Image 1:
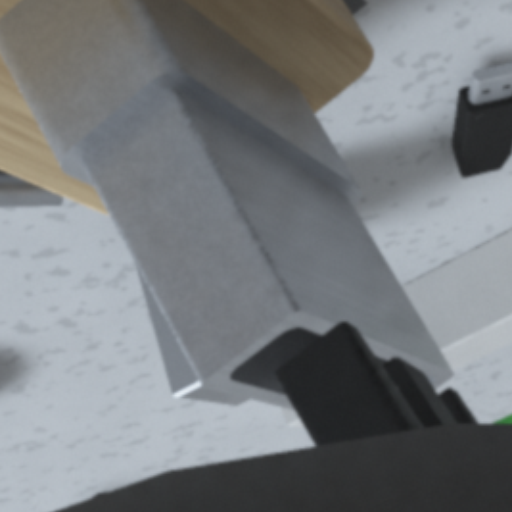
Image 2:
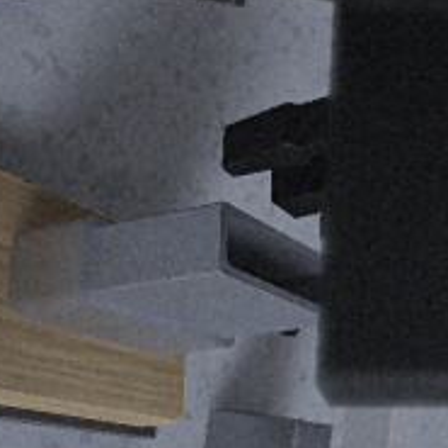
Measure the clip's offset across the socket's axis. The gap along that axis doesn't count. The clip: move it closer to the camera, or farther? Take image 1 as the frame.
Farther
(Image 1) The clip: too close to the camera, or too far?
Too close
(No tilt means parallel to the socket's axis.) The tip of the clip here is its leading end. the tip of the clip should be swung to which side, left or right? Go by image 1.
right
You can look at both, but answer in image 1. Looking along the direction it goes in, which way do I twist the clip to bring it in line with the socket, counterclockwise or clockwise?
Twist it 4.9° counterclockwise.
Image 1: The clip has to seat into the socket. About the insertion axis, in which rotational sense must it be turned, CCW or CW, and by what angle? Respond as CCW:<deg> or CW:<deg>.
CCW:4.9
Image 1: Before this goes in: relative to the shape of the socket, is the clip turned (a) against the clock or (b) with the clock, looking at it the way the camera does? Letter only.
b
